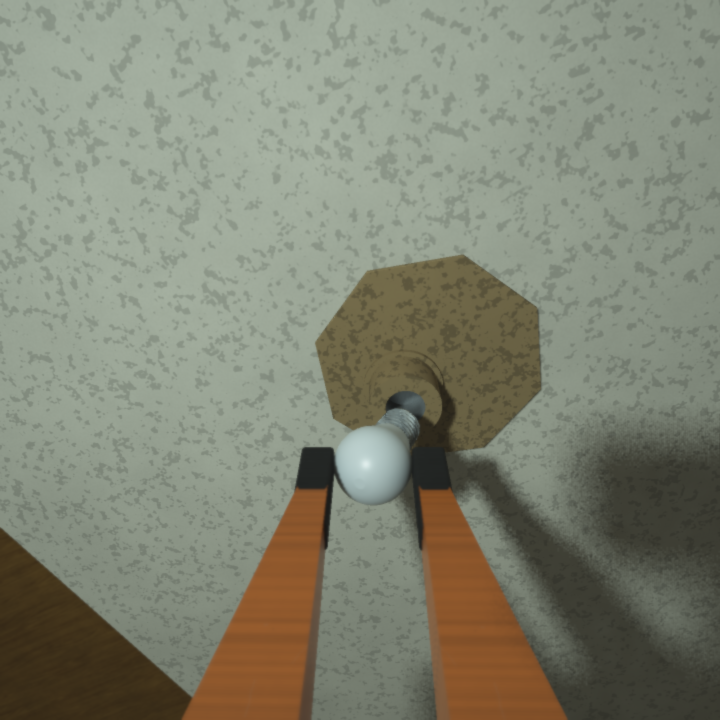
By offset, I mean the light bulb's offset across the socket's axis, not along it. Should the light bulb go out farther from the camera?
Yes
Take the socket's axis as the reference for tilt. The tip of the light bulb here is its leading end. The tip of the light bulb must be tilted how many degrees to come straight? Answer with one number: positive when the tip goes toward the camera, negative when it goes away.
+11.5°
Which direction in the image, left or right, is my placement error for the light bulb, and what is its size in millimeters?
Left, 2.3 mm
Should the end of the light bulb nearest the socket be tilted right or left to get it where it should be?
left
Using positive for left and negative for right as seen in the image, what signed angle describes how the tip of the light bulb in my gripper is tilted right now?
-17.9°
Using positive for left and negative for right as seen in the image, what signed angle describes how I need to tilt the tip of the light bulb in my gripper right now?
17.9°
